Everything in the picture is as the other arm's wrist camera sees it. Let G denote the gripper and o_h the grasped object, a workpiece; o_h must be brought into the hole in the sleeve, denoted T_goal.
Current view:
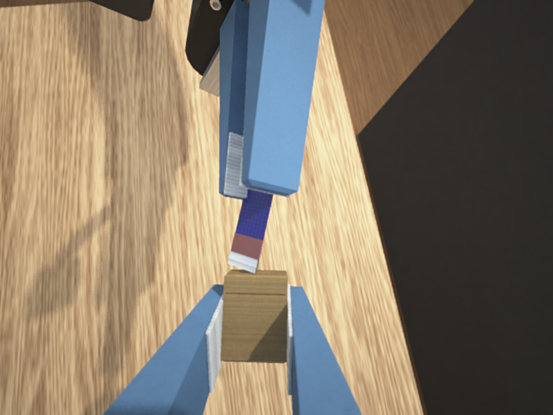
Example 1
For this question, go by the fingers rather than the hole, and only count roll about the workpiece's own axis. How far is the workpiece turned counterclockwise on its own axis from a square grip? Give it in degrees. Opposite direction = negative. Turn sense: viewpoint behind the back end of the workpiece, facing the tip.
28
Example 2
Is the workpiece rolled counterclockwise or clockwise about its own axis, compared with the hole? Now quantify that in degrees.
26° clockwise
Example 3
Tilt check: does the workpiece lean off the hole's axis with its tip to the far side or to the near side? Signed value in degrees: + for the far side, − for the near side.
2
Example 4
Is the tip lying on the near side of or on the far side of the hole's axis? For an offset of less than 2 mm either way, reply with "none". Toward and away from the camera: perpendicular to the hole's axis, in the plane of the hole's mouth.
none
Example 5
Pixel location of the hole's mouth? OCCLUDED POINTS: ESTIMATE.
[257, 272]
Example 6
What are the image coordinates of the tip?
[241, 268]
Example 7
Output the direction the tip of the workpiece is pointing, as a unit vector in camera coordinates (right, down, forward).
[-0.21, 0.97, -0.09]
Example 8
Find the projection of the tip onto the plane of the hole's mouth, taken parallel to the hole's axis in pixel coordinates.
[241, 272]
